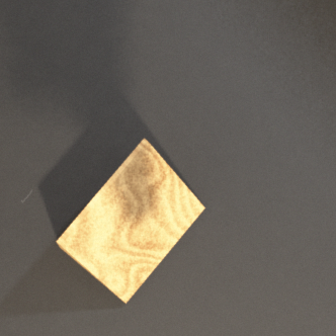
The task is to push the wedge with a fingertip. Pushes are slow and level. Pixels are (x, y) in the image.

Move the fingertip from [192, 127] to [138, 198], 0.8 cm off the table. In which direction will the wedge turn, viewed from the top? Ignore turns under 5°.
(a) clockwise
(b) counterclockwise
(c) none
c
